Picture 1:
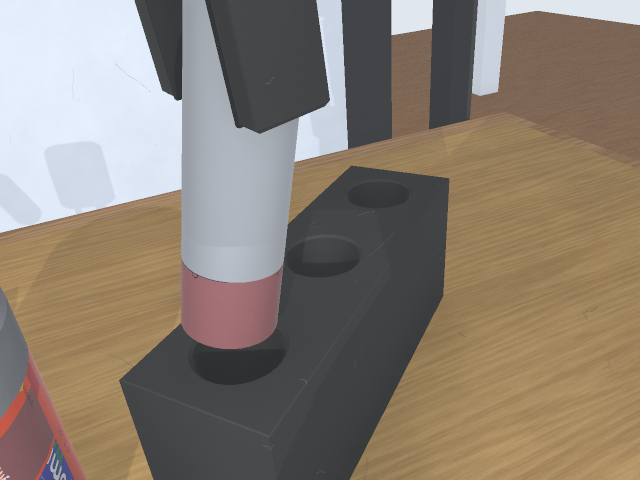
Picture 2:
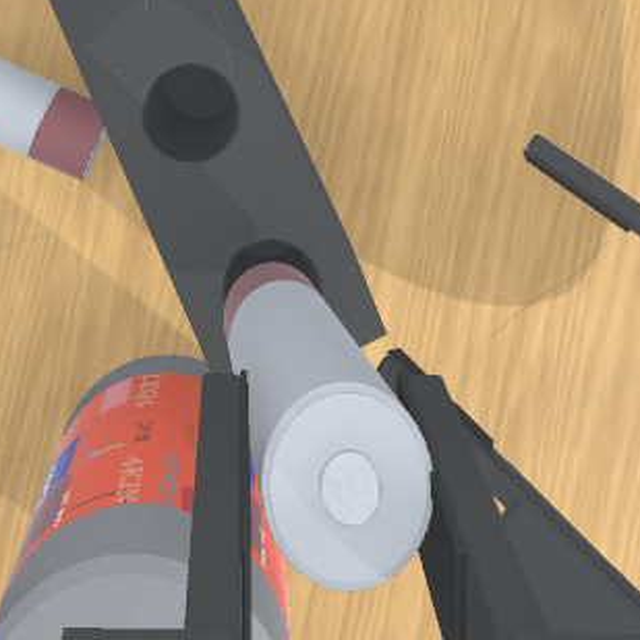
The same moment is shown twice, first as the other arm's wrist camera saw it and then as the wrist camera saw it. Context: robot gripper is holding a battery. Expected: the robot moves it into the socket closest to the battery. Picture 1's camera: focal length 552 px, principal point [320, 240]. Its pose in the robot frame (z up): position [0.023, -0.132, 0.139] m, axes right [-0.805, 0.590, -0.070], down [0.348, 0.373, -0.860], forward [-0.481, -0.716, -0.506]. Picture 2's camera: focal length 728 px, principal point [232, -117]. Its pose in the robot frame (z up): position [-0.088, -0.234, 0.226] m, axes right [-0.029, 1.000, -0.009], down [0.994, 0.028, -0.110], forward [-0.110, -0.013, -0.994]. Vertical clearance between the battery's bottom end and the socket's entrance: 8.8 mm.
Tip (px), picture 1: [229, 319]
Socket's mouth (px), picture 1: [239, 347]
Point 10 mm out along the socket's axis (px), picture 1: [232, 313]
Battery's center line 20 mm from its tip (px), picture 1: [234, 240]
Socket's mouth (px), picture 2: [270, 293]
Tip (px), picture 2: [272, 316]
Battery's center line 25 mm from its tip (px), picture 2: [291, 357]
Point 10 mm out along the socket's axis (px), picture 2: [272, 314]
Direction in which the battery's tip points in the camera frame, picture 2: [-0.08, 0.28, 0.96]
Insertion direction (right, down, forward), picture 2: [0.01, 0.11, 0.99]
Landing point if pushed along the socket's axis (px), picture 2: [271, 297]
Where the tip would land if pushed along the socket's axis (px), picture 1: [235, 349]
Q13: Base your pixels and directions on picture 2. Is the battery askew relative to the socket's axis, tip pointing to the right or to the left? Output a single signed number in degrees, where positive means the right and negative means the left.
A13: -6
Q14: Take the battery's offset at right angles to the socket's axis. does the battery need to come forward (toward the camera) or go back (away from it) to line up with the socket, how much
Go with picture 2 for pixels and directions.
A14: forward, 1 mm
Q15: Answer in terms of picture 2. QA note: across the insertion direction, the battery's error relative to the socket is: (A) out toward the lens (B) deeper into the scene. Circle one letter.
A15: B
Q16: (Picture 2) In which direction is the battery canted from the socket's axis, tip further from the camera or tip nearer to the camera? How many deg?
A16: Further, 10°
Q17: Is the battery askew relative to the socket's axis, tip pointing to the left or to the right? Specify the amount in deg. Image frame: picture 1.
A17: Left, 11°
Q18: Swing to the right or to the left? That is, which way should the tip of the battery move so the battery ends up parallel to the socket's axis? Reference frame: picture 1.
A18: Right
